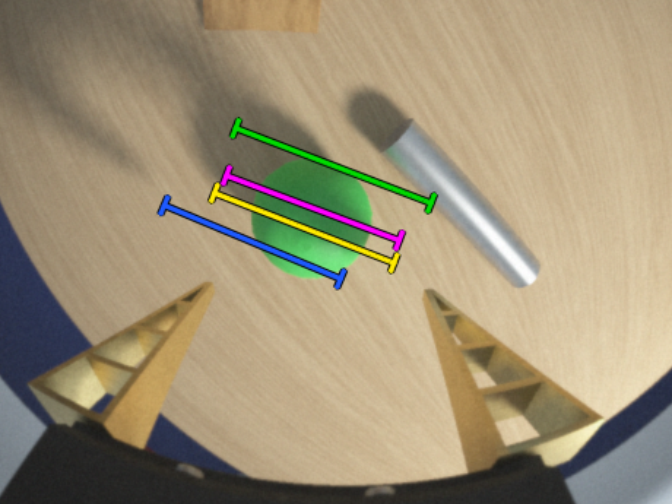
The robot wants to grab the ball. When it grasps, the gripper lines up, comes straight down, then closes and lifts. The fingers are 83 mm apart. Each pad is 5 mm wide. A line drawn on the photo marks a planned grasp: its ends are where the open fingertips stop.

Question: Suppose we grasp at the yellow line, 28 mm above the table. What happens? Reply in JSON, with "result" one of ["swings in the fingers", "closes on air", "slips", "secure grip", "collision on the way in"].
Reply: {"result": "secure grip"}
